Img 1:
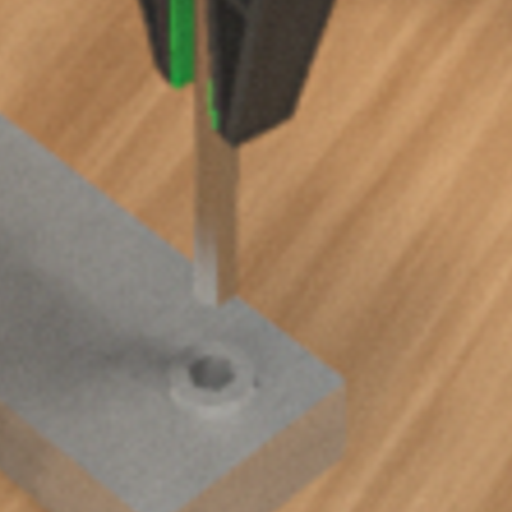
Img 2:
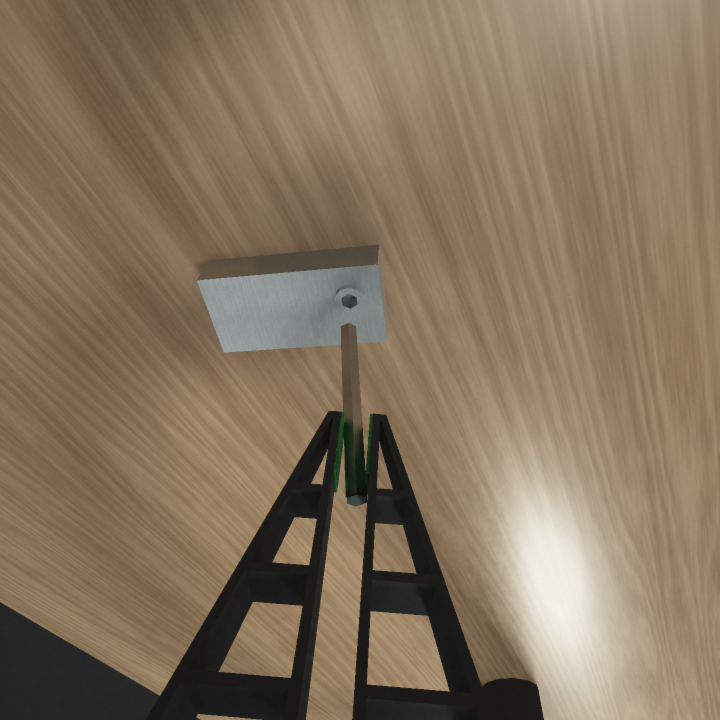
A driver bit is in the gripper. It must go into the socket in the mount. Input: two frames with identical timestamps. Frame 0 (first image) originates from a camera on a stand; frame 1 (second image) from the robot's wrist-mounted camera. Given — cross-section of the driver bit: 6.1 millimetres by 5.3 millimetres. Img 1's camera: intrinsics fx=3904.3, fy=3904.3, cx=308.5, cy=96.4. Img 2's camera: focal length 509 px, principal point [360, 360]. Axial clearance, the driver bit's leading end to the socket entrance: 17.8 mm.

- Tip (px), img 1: [214, 289]
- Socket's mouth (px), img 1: [211, 373]
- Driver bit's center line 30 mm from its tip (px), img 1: [216, 152]
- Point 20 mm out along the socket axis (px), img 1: [209, 272]
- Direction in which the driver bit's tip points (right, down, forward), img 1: [-0.03, 0.59, 0.80]
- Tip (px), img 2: [348, 329]
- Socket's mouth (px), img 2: [349, 301]
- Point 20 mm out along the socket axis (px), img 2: [344, 332]
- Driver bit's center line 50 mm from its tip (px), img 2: [353, 442]
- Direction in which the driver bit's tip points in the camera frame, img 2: [-0.05, -0.67, 0.74]
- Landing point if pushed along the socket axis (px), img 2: [352, 301]
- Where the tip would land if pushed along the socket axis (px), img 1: [216, 378]
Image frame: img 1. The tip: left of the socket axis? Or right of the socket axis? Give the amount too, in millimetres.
Right, 0.6 mm
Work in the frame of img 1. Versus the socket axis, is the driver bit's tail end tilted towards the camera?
Yes
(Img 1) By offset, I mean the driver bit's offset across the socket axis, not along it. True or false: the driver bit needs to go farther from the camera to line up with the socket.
True
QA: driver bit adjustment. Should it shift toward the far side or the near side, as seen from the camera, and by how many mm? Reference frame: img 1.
Far side, 0.9 mm
